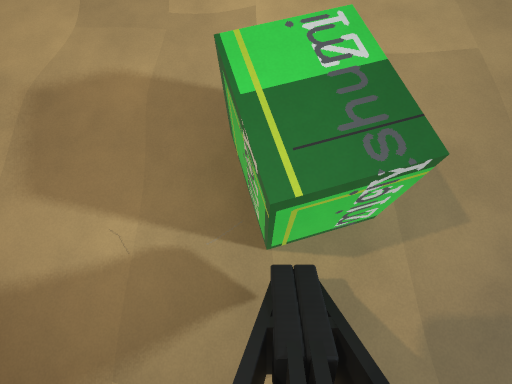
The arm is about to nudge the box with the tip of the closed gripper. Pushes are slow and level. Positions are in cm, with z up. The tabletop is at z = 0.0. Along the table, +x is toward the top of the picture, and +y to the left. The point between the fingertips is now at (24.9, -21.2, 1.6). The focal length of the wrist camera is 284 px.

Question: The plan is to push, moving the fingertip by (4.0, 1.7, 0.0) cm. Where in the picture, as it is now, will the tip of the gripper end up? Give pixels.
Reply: (243, 179)

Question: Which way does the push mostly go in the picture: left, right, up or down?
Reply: up

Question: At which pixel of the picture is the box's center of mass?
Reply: (305, 139)

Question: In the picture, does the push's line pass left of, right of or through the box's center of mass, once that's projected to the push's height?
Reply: Left of it

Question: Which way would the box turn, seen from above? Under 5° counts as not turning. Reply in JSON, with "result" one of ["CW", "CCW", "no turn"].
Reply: {"result": "CW"}
